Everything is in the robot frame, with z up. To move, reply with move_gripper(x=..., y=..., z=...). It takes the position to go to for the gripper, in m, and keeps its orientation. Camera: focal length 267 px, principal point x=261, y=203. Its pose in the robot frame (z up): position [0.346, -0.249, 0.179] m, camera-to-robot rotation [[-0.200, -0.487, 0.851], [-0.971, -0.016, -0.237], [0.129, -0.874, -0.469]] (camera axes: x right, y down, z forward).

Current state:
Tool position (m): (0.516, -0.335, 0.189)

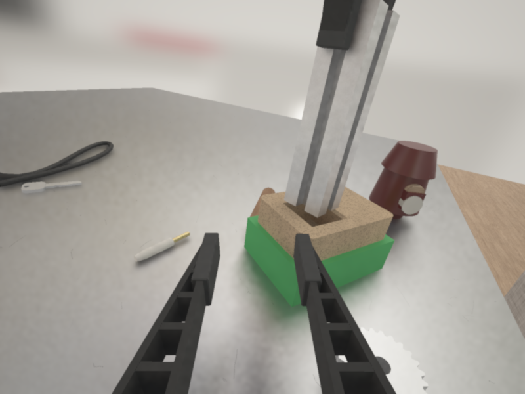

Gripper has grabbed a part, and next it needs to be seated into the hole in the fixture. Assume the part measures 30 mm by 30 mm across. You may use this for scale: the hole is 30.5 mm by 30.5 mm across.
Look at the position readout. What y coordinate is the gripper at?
-0.335
